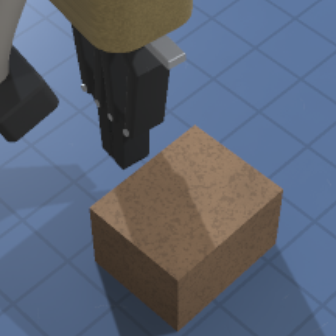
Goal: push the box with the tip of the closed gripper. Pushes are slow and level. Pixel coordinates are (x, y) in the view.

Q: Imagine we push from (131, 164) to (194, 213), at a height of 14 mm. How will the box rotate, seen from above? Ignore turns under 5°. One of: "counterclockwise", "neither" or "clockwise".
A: clockwise
